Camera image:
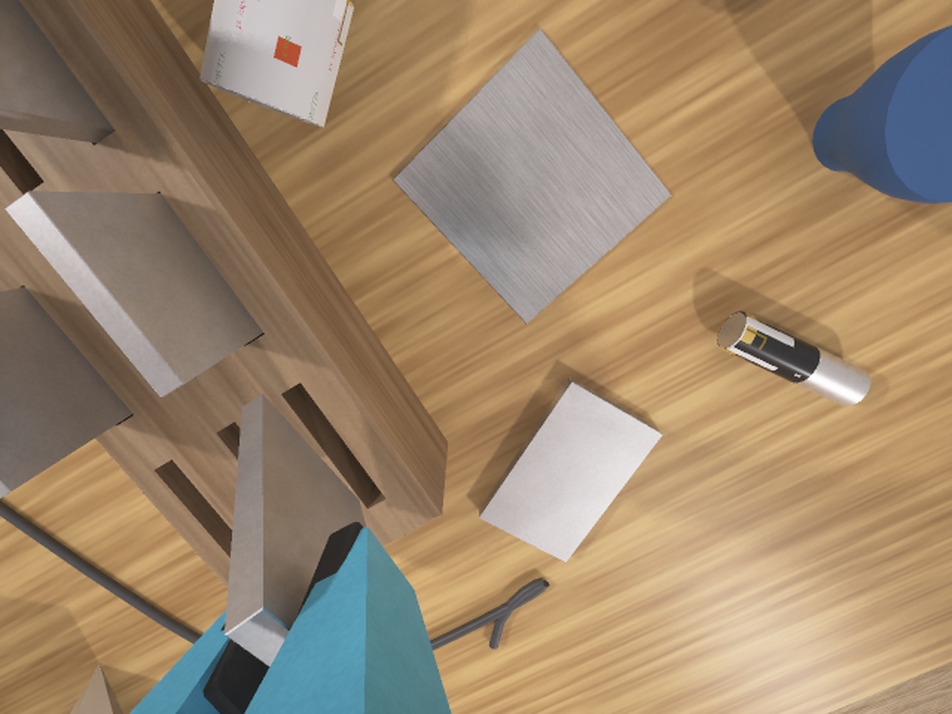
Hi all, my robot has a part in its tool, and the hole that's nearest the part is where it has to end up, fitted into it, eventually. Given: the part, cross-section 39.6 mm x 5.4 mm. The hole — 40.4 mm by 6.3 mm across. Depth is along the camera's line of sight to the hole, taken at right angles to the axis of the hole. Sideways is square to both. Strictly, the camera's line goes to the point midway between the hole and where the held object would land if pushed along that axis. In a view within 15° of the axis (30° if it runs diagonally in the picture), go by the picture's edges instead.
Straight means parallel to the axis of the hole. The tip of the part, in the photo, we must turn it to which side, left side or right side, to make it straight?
right
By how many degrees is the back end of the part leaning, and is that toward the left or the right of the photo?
20°, toward the right.
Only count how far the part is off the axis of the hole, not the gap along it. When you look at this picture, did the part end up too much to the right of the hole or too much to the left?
left
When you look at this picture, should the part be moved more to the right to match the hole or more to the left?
right
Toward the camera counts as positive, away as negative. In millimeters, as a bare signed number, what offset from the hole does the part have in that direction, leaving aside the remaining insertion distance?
1
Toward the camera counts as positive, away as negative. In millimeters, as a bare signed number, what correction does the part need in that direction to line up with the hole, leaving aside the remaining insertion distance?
-1
